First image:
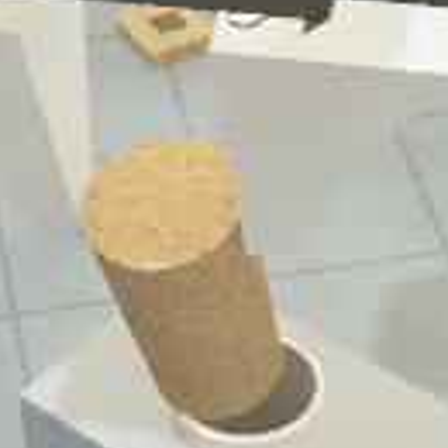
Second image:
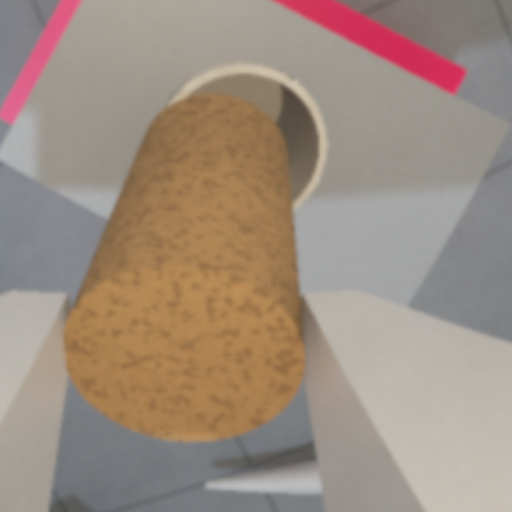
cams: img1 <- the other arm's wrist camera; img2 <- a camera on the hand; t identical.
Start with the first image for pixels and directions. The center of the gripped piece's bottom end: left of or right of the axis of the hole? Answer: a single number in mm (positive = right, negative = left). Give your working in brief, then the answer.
Leading end at [218, 364], hole at [246, 384]
Gap along the axis ≈ 4.4 mm
Pushed straight in, it lands at [219, 382]
Its miss has a component of 27.1 px left
Scale that way ≈ 6.02 px/mm
Offset = 27.1 / 6.02 = 4.5 mm
Answer: -4.5
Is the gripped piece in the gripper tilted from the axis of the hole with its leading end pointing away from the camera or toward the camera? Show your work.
Leading end at [218, 364]
30 mm back along its center line: [182, 260]
If it were straight, that would be at [214, 226]
The difference has a component of 28.0 px toward the camera
At about 4.3 px/mm, that's 28.0 / 4.3 = 6.5 mm
Its rear end leans asin(6.5 / 30) = 13° that way, so its leading end points away from the camera
Answer: away
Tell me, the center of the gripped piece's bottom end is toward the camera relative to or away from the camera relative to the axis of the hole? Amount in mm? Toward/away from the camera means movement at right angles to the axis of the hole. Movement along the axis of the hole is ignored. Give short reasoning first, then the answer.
The first image: leading end at [218, 364], hole at [246, 384]
The second image: leading end at [213, 159], hole at [242, 149]
Let g be the gap along the axis, d the offset away from the first image's camera, and s the offset to the right in the first image
s ≈ -4.5 mm
In the first image it looks 3.4 mm out along the axis: 0.7 g + 0.71 d + 0.01 s = 3.4
In the second image it looks 0.0 mm out along the axis: 0.24 g - 0.96 d + 0.14 s = 0.0
Solving: g = 4.5 mm, d = 0.5 mm
Answer: 0.5 mm away
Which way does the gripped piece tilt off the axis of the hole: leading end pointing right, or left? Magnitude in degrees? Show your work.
Leading end at [218, 364]
30 mm back along its center line: [182, 260]
If it were straight, that would be at [214, 226]
The difference has a component of 32.3 px left
At about 6.52 px/mm, that's 32.3 / 6.52 = 5.0 mm
Its rear end leans asin(5.0 / 30) = 10° that way, so its leading end points right
Answer: 10 degrees right
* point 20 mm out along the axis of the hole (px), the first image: [245, 296]
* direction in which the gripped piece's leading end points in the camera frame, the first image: [0.12, 0.55, 0.83]
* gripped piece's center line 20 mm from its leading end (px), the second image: [202, 232]
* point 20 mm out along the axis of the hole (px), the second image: [255, 183]
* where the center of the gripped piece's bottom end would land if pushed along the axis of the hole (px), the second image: [212, 152]
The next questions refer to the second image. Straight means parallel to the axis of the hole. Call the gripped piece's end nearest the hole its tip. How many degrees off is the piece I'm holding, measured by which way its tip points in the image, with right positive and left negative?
7°
